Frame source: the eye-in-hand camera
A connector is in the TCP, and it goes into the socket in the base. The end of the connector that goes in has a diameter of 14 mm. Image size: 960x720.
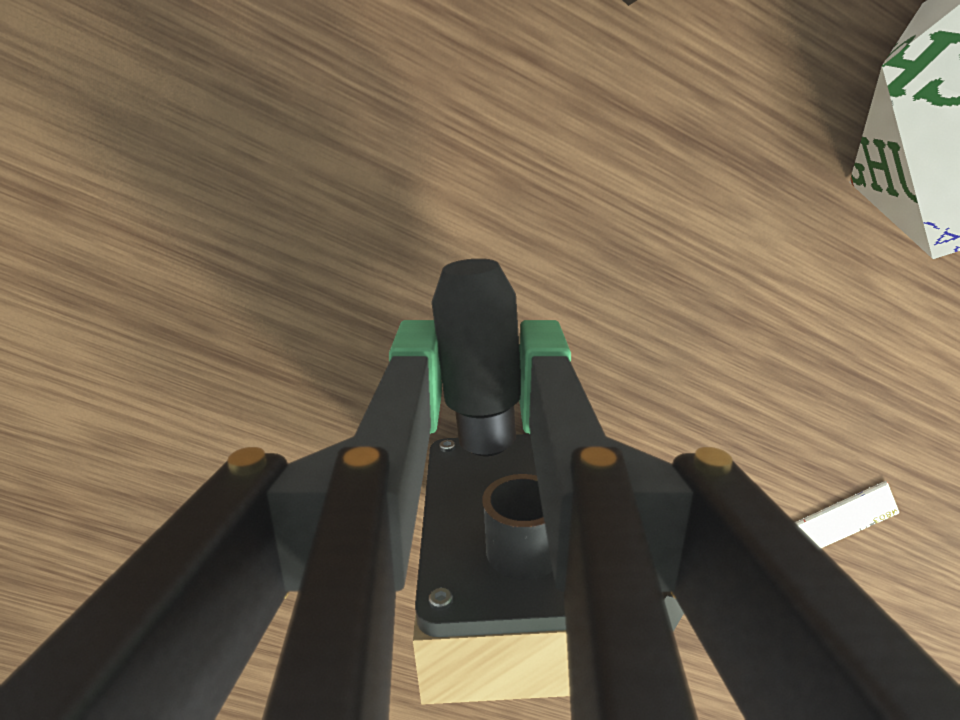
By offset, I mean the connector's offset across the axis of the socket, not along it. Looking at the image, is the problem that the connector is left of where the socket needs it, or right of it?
It's left of it.
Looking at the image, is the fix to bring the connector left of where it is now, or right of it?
The fix is to bring it right.
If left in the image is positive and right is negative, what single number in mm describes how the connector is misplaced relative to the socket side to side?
+7.8 mm
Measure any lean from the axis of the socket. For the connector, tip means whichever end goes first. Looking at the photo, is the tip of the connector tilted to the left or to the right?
To the right.
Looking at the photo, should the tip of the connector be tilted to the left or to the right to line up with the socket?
To the left.
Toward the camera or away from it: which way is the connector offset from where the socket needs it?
Away
